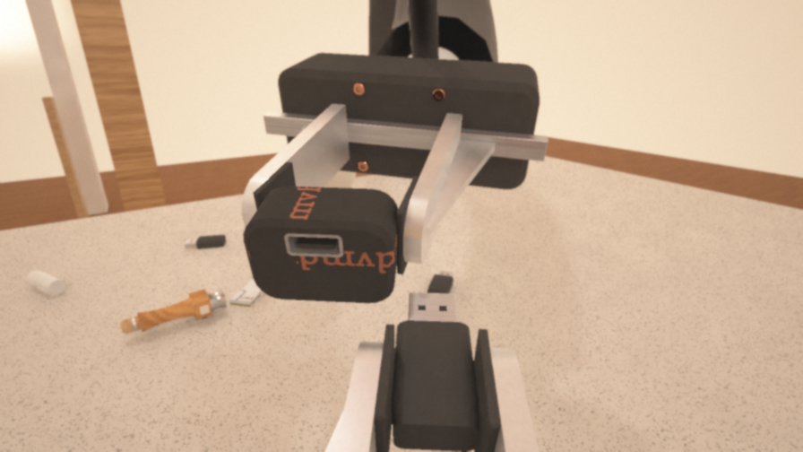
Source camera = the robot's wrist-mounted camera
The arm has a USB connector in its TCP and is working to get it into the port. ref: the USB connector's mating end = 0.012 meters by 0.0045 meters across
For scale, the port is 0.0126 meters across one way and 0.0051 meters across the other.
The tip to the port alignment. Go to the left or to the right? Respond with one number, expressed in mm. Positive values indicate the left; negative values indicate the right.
31.9
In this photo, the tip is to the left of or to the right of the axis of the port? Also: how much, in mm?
right, 31.9 mm
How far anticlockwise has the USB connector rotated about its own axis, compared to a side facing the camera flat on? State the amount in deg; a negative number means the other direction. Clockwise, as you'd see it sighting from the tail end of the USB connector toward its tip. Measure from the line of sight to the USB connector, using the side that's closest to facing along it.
-4
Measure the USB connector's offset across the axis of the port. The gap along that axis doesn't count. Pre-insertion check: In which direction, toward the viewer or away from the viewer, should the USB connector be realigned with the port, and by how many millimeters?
Toward the viewer, 10.8 mm
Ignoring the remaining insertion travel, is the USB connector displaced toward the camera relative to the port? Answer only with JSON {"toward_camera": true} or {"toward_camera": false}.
{"toward_camera": false}
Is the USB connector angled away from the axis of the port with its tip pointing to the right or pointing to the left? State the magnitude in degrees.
left, 1 degree
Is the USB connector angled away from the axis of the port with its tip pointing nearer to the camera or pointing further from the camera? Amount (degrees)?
further, 1 degree
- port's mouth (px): (314, 245)
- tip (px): (431, 298)
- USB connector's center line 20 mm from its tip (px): (433, 361)
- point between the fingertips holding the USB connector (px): (434, 358)
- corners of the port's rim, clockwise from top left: (287, 236), (338, 238), (340, 254), (290, 252)
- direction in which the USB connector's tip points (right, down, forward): [0.04, -0.55, 0.83]
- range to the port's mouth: 10.4 cm
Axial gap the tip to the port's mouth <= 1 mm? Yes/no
yes
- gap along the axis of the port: 0.3 mm
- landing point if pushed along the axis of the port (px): (431, 298)
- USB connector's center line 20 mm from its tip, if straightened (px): (431, 361)
